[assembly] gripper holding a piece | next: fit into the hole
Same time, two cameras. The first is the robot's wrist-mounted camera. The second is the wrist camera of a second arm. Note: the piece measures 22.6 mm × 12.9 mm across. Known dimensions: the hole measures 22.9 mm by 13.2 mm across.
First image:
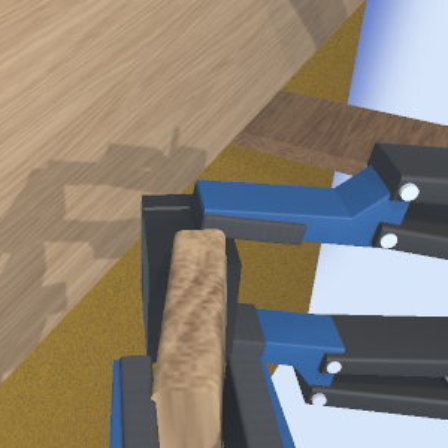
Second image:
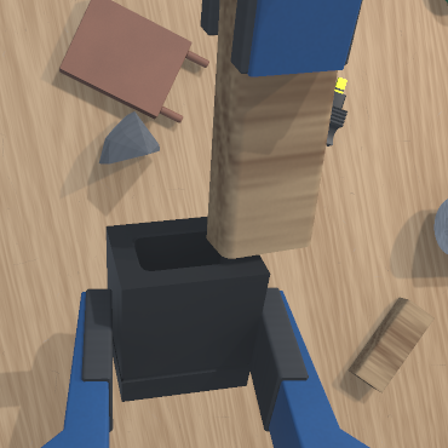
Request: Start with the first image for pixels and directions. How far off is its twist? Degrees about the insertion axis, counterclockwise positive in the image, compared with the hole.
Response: +6
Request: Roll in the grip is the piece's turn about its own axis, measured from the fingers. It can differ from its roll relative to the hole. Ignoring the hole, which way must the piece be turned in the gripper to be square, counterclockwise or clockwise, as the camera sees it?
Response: It must be turned clockwise in the gripper.
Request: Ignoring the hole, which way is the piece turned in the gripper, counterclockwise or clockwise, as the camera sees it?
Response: It's turned counterclockwise in the gripper.
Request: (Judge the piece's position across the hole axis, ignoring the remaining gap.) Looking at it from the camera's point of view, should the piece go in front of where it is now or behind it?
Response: behind
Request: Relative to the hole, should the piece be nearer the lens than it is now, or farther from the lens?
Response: Farther
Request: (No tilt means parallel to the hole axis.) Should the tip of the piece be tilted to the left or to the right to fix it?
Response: The tip should be tilted to the left.
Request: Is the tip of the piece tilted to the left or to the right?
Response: The tip is tilted to the right.
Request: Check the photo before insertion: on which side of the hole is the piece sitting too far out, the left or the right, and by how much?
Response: The right, 4.9 mm
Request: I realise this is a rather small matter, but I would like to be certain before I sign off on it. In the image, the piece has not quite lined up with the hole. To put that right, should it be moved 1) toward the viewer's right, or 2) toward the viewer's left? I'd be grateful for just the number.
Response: 2
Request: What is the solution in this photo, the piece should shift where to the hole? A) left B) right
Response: A
